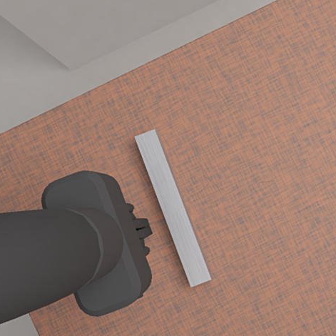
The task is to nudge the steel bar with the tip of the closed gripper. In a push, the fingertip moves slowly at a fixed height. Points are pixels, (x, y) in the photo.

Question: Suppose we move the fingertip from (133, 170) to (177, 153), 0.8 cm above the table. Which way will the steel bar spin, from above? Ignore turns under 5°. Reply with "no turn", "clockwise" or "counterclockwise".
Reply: clockwise
